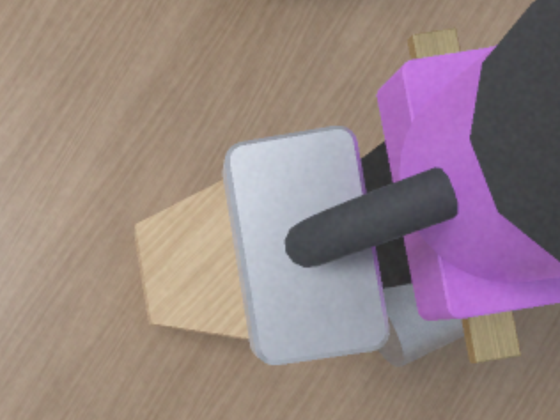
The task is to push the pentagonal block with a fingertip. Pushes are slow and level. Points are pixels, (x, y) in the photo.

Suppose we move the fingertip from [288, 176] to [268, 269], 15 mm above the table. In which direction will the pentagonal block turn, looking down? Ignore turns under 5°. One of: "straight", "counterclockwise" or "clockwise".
clockwise
